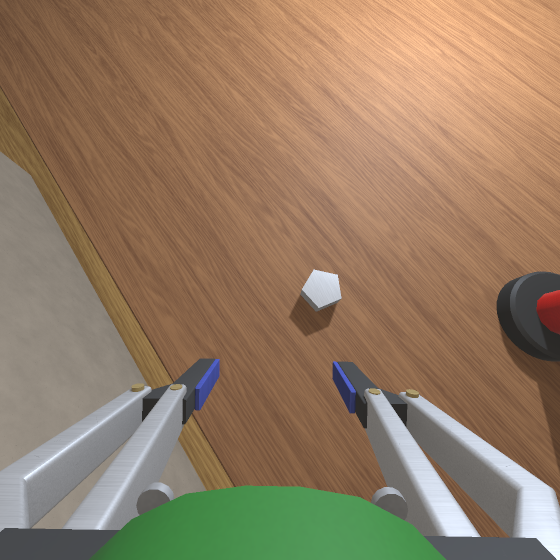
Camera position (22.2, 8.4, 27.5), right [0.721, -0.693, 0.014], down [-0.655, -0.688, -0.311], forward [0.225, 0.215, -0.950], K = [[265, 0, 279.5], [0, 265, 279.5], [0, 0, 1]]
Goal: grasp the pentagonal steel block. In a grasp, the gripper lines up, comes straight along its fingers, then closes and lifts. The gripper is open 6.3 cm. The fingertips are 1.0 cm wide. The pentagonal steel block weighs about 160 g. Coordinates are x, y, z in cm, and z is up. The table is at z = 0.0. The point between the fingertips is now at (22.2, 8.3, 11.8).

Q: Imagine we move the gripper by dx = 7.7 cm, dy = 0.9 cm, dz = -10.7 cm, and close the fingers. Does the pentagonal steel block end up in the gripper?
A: No
